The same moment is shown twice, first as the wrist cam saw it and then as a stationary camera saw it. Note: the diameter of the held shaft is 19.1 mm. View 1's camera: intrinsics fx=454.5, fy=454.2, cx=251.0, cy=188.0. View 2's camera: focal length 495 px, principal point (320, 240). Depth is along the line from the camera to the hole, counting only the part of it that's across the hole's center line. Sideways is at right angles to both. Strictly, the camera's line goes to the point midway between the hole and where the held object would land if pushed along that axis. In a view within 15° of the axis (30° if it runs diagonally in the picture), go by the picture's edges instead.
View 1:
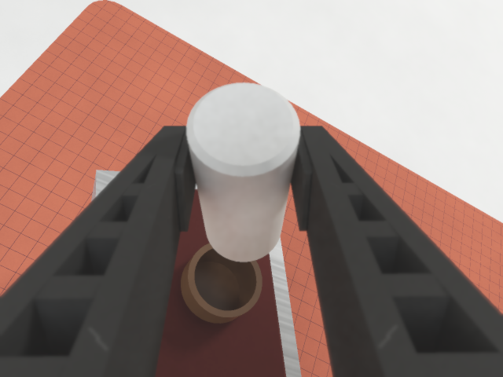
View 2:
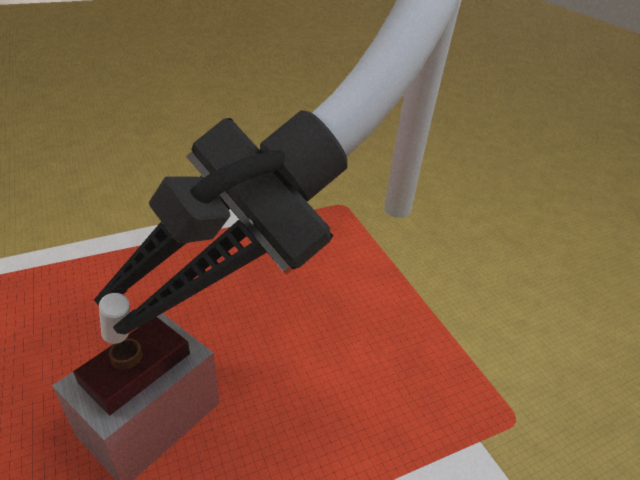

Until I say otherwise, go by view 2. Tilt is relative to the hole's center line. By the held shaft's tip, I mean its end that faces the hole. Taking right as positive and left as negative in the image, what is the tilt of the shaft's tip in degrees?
-6°

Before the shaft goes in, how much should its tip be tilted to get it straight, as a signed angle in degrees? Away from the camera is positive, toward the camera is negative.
-20°

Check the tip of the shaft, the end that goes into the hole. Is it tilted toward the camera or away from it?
Away from it

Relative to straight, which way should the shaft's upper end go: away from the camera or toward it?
Its upper end should go away from the camera.

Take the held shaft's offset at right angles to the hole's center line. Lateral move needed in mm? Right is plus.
2.9 mm

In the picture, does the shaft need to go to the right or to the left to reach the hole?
It needs to go to the right.

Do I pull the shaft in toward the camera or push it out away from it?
Push it out away from the camera, 6.1 mm.

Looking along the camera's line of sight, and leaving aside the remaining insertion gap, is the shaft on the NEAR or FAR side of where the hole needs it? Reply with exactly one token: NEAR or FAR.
NEAR
